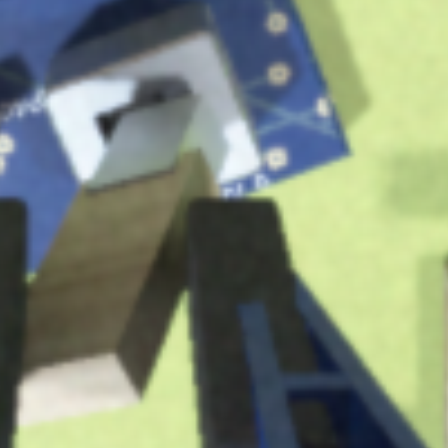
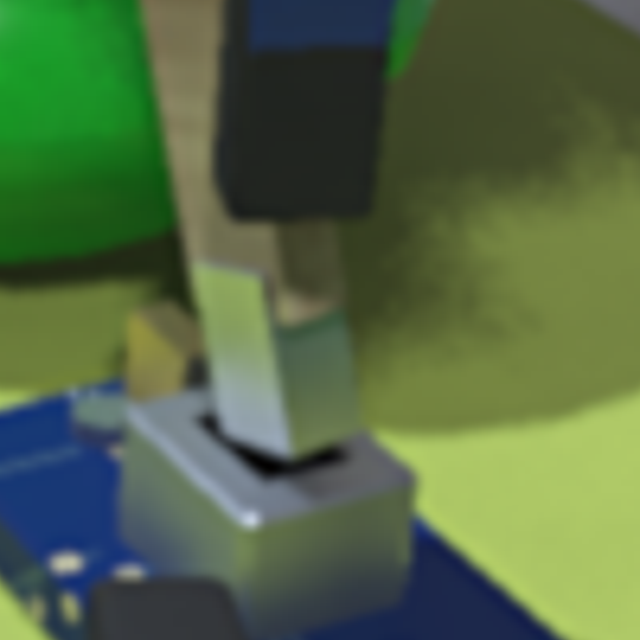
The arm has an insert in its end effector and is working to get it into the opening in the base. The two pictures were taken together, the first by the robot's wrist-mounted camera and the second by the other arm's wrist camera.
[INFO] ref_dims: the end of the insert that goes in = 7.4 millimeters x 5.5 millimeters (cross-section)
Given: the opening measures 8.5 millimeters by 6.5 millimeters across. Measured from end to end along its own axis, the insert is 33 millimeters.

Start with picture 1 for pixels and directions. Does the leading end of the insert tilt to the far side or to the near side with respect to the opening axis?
Near side

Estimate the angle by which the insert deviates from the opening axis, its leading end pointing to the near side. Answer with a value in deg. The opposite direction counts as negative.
10.8

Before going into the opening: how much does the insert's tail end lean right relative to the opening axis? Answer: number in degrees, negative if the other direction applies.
-16.1

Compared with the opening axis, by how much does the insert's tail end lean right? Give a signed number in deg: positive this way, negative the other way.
-16.1

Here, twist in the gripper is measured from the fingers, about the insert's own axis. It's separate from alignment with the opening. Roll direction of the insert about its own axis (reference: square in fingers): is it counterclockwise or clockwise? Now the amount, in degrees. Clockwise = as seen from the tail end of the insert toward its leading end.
Counterclockwise, 26.2 degrees

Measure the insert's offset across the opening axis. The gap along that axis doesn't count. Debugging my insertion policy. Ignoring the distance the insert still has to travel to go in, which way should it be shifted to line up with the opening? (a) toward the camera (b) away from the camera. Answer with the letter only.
b

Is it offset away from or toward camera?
Toward
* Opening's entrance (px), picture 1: (154, 132)
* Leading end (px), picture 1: (178, 128)
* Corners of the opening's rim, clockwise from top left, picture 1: (91, 116), (187, 79), (216, 148), (121, 184)
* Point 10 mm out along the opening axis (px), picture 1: (156, 177)
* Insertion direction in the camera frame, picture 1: [0.01, -0.30, 0.96]
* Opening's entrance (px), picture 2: (270, 438)
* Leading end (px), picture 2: (292, 434)
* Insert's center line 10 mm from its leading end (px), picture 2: (266, 282)
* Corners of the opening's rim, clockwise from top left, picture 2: (191, 418), (277, 396), (351, 460), (263, 483)
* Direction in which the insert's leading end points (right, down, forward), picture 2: [0.21, 0.95, 0.25]
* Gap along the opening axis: 1.5 mm
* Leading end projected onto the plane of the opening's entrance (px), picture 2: (290, 454)
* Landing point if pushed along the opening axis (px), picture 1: (177, 122)

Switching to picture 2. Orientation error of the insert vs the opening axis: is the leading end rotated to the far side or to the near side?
Near side

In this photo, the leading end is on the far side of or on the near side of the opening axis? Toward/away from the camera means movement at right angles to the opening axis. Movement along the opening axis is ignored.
Near side
